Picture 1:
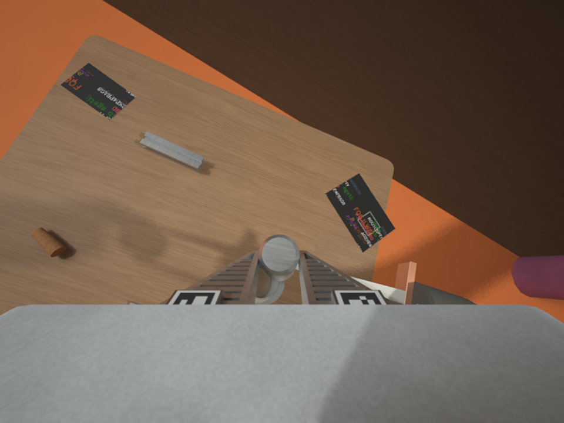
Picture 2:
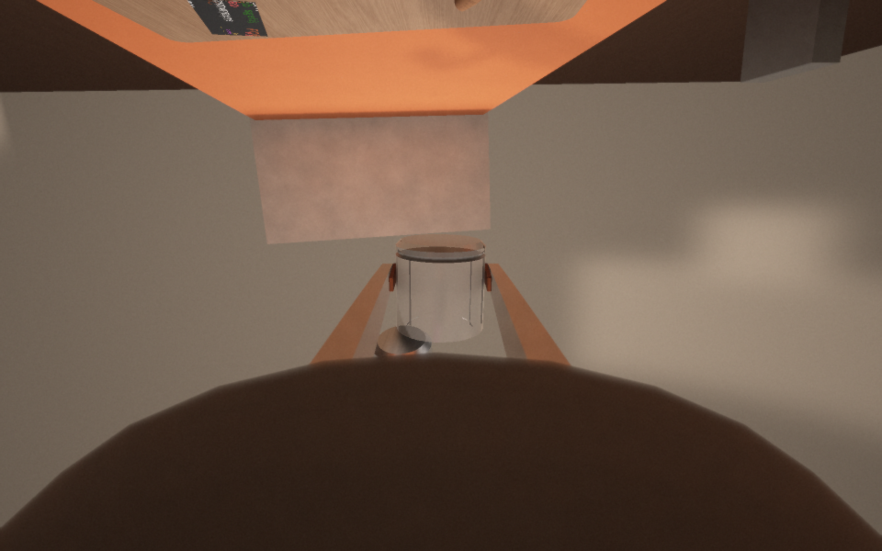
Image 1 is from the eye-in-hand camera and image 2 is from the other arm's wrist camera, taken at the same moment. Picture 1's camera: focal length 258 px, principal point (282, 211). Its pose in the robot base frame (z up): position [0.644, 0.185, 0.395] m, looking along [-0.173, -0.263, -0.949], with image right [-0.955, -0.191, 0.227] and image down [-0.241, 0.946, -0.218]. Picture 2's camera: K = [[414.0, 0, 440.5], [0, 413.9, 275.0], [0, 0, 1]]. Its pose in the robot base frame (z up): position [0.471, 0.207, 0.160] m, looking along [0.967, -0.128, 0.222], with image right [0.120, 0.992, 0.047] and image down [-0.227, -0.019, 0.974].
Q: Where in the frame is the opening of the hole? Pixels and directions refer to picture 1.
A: (262, 281)
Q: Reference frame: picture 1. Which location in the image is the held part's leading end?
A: (279, 266)
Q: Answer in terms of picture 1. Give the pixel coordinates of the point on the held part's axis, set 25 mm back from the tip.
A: (279, 261)
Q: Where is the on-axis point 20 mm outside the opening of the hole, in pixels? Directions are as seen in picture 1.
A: (268, 280)
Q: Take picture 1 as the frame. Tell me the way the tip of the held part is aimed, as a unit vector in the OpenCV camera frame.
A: [0.00, 0.31, 0.95]
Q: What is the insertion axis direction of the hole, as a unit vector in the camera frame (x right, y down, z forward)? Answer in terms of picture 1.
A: [-0.24, 0.28, 0.93]
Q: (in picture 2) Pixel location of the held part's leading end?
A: (401, 339)
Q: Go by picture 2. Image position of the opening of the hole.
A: (439, 325)
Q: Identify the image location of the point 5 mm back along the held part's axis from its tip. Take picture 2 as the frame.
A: (402, 350)
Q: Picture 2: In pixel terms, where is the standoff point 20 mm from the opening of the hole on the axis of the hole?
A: (438, 375)
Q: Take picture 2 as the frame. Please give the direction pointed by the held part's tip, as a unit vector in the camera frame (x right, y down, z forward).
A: [-0.03, -0.89, -0.45]
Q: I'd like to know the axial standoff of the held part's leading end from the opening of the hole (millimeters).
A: 2.2
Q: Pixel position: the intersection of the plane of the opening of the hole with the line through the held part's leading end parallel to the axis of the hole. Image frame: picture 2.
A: (401, 333)
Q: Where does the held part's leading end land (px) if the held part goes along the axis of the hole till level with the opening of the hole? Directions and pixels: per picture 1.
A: (279, 266)
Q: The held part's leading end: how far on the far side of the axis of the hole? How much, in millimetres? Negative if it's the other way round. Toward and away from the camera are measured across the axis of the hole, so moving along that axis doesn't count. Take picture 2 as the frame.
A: -7.3
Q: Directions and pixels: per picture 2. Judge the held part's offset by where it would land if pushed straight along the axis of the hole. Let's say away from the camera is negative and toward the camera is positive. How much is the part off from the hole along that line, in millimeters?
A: +7.3 mm
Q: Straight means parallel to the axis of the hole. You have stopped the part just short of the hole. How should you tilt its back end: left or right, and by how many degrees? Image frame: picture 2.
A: Left, 3°
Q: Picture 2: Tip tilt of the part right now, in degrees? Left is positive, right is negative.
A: +3°
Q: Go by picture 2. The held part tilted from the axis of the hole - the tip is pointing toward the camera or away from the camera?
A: toward
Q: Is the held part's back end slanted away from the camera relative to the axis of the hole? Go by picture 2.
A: yes
